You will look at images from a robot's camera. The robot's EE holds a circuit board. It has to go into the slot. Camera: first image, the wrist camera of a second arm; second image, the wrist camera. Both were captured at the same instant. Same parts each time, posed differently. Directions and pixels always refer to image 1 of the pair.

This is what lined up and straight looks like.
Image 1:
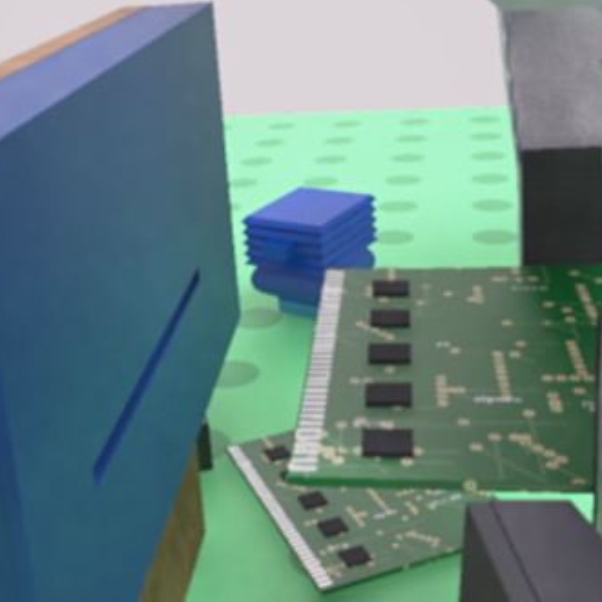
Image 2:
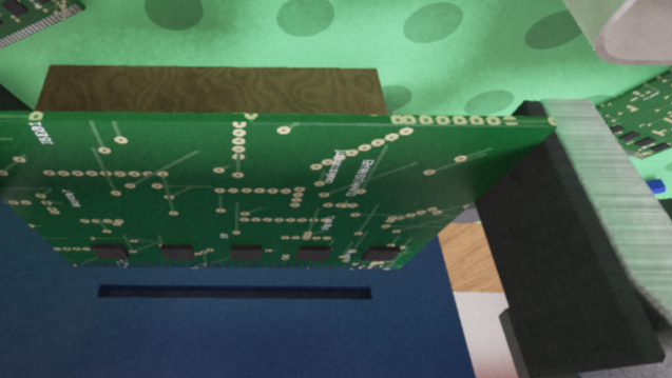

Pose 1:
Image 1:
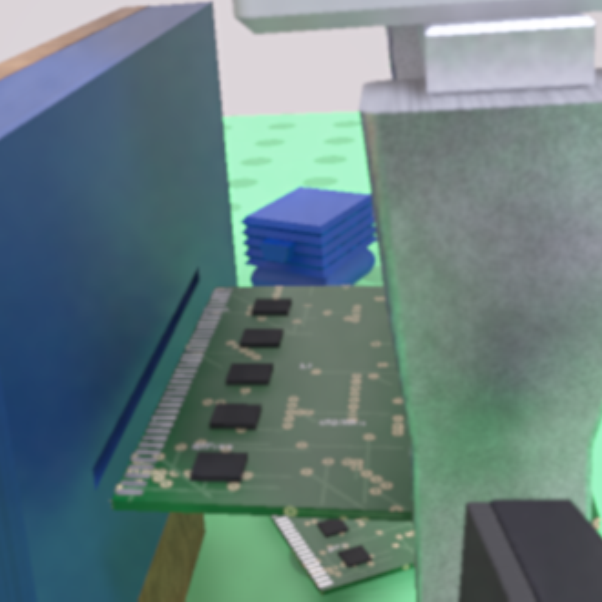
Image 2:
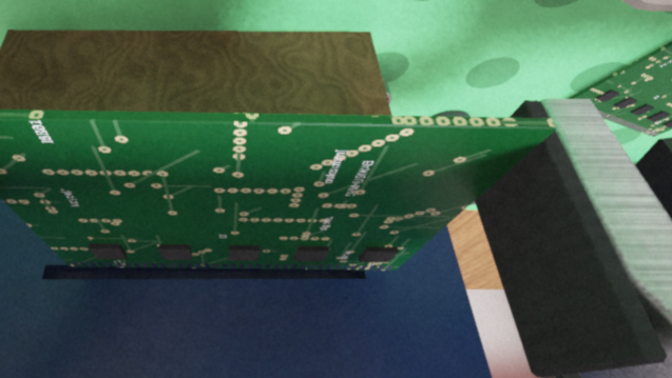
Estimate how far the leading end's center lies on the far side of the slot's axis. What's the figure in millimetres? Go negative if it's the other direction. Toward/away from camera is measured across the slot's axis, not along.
-6.0
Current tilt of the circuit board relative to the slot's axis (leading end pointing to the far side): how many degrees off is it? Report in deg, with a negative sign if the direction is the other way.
0
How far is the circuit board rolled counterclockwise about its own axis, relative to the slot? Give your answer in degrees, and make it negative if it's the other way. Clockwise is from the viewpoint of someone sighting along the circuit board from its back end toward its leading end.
-1
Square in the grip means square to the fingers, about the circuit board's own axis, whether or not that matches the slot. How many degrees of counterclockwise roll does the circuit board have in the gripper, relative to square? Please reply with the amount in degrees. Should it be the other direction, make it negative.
0
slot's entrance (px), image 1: (157, 355)
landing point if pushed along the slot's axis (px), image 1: (148, 374)

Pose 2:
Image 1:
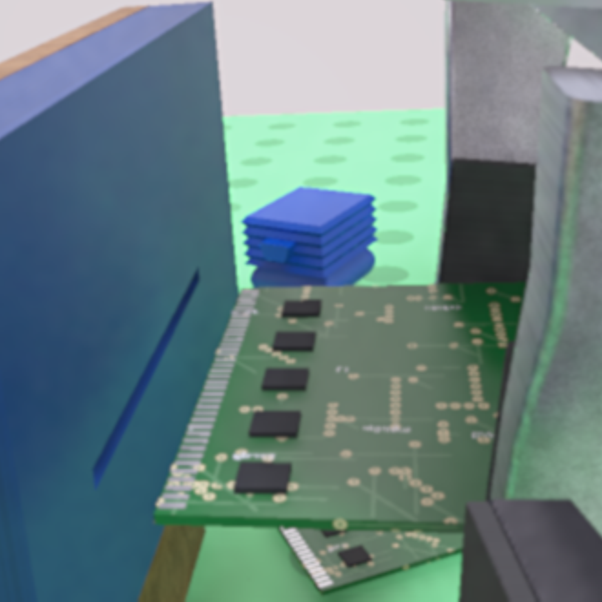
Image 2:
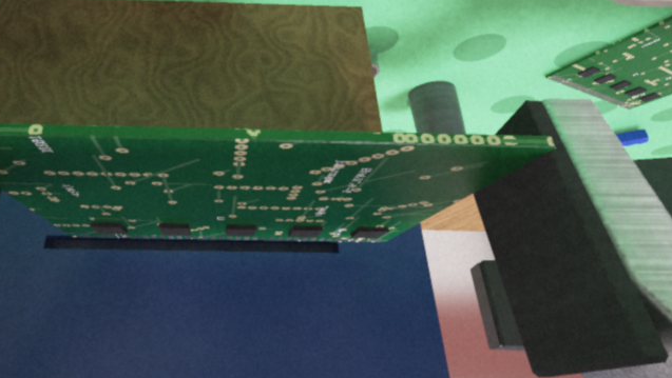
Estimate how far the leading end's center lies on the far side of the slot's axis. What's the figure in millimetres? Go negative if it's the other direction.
-8.5
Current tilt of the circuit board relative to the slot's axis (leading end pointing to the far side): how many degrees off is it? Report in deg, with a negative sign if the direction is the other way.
0
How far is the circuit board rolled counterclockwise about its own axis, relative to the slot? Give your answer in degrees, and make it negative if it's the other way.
0
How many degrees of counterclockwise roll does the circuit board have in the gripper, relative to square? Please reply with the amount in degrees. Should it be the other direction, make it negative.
0
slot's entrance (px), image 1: (157, 355)
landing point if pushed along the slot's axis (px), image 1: (144, 380)

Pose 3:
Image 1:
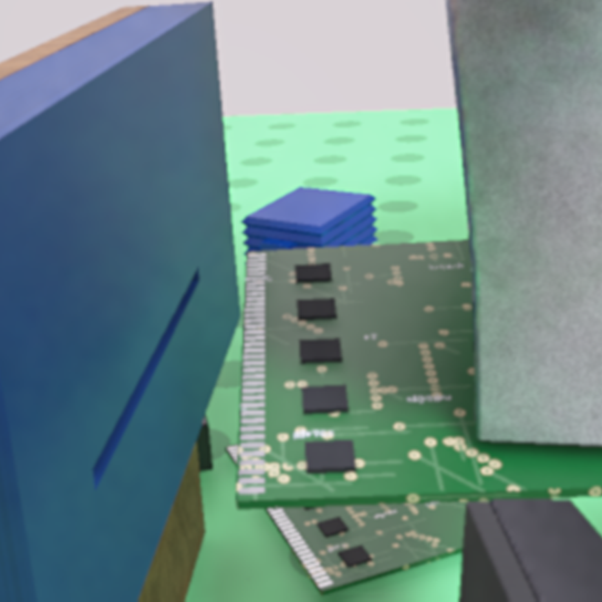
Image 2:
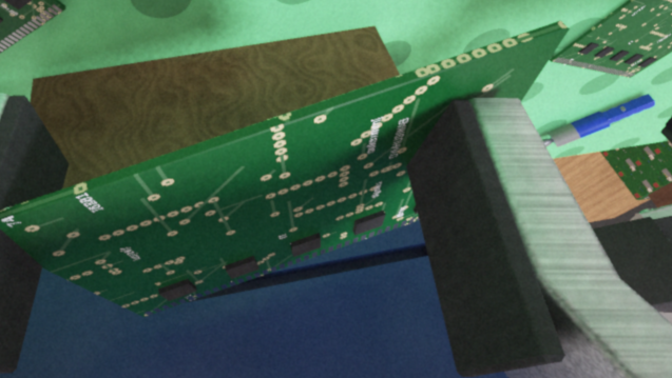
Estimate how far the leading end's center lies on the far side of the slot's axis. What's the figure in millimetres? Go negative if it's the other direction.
-0.7
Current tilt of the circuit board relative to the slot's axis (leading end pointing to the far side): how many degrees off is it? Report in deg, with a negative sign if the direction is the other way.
-6
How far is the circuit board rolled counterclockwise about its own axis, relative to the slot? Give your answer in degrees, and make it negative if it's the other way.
+7
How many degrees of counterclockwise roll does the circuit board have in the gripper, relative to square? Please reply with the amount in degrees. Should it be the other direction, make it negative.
+17
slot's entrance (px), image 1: (157, 355)
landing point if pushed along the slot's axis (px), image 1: (156, 355)
